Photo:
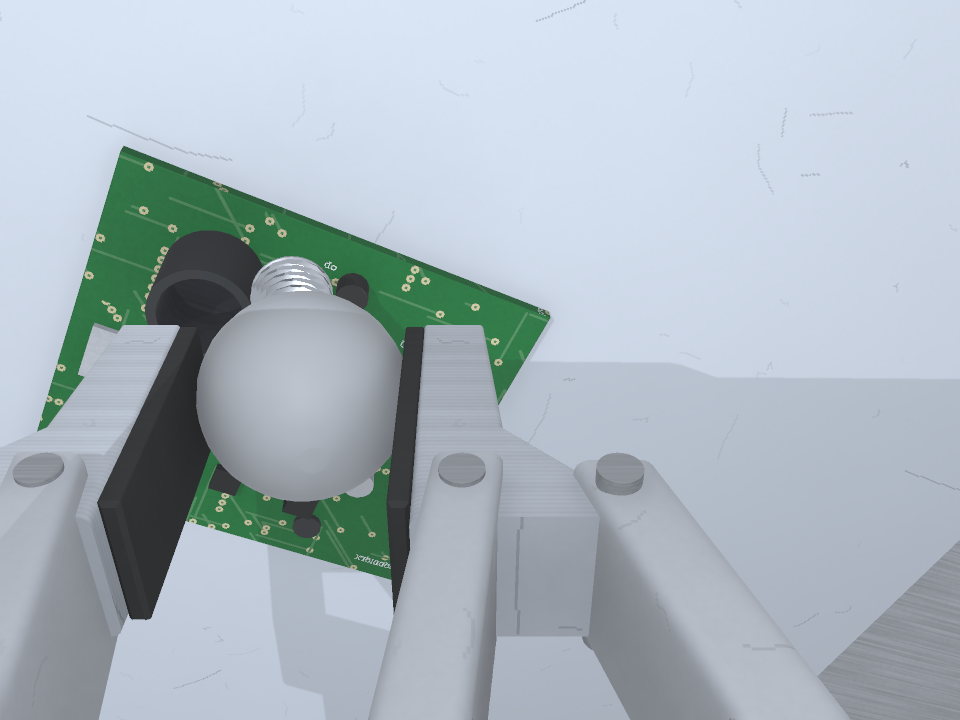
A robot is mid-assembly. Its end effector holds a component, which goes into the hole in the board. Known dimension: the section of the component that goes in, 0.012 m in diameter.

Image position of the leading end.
(291,290)
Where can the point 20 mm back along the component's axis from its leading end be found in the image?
(300,364)
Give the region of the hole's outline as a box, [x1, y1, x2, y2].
[155, 278, 244, 353]
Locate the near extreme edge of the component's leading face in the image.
(300,256)
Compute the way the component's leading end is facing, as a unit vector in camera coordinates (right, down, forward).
[-0.21, -0.54, 0.81]
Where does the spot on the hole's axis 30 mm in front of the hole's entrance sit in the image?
(158,441)
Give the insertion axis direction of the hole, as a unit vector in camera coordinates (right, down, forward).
[-0.06, -0.55, 0.83]
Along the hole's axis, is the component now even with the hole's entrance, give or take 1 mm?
Yes
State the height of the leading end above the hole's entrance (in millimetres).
1.0
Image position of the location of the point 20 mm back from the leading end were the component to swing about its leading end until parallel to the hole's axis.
(276,365)
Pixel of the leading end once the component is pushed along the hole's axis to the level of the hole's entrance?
(291,286)
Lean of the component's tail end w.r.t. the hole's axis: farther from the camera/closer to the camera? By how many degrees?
3° closer
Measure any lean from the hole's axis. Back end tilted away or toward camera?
toward
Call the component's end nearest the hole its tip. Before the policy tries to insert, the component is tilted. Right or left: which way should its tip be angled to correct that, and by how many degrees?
Right, 8 degrees
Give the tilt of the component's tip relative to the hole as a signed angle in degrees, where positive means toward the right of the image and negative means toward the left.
-8°
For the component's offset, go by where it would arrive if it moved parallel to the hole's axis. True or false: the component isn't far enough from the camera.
True
